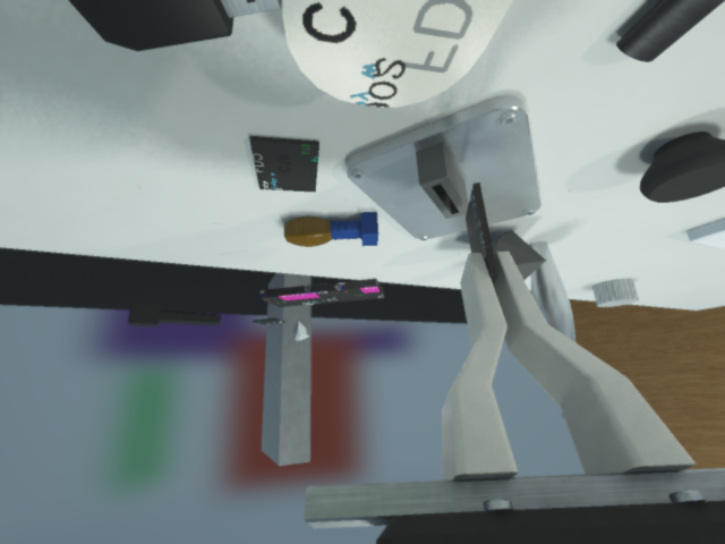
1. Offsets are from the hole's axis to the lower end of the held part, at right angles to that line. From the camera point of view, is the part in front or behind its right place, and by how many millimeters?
In front, 6.1 mm
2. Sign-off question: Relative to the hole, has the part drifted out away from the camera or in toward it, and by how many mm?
In toward the camera, 6.1 mm
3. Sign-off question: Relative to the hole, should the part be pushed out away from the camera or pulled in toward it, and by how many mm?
Out away from the camera, 6.1 mm
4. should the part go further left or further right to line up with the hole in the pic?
further left
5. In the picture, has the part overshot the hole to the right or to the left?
It has overshot to the right.
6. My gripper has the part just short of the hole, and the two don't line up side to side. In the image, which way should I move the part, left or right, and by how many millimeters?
Left, 8.7 mm
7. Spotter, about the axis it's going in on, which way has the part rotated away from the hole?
Clockwise
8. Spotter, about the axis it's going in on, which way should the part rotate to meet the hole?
Counterclockwise
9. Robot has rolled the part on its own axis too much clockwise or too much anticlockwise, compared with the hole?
clockwise
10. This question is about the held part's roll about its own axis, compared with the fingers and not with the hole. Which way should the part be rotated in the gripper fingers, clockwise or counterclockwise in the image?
Clockwise
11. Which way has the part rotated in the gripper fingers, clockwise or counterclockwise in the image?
Counterclockwise
